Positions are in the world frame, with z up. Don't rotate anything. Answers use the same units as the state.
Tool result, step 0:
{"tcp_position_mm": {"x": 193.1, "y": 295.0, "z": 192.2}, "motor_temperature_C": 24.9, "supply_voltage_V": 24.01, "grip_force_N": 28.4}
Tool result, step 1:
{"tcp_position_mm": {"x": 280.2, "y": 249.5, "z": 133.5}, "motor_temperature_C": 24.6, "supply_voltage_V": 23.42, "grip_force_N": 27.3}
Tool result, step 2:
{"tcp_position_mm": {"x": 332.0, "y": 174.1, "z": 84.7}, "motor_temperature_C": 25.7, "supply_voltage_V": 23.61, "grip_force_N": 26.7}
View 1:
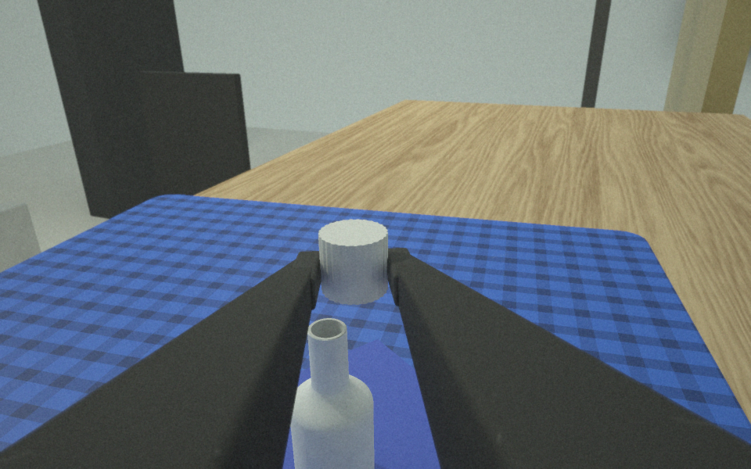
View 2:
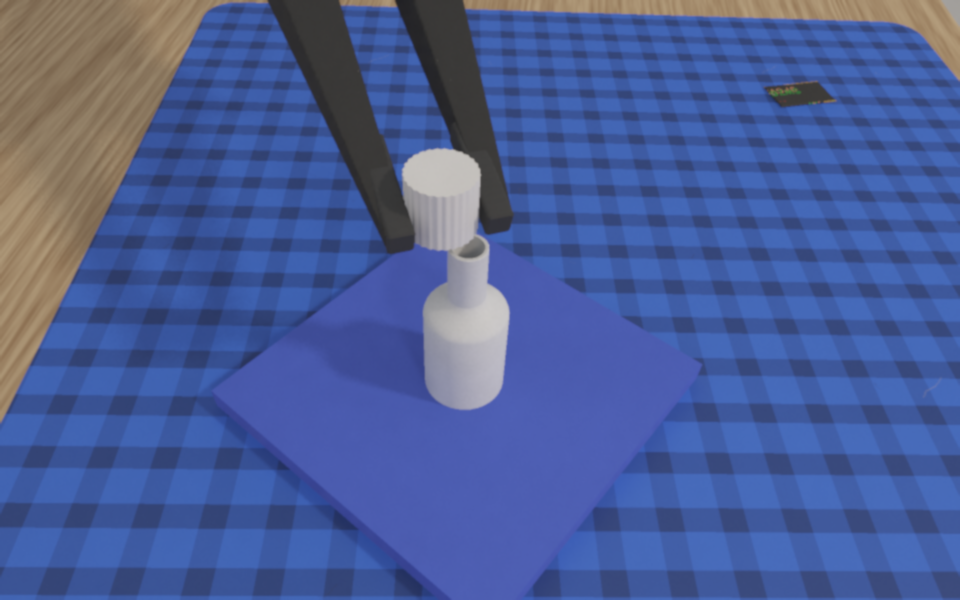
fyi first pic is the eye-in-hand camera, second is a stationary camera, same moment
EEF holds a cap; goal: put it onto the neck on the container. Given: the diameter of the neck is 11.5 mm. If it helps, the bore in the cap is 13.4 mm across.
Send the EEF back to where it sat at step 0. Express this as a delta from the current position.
{"x": -138.9, "y": 120.9, "z": 107.5}

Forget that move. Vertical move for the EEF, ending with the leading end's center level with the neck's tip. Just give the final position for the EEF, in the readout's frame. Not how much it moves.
{"x": 332.0, "y": 174.1, "z": 72.8}

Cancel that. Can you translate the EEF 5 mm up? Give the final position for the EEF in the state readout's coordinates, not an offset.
{"x": 332.0, "y": 174.1, "z": 89.7}

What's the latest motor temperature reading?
25.7 C
